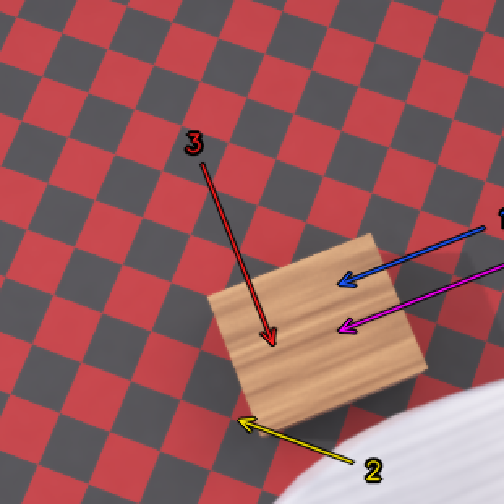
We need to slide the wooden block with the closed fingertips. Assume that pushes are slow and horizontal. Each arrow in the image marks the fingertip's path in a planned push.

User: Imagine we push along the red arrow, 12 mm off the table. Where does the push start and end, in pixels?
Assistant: From (202, 164) to (272, 343)

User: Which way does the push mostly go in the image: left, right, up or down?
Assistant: down

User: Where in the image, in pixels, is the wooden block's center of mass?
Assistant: (316, 338)

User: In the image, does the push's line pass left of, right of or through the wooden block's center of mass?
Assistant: Left of it

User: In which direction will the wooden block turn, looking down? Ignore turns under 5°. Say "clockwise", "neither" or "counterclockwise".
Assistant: counterclockwise
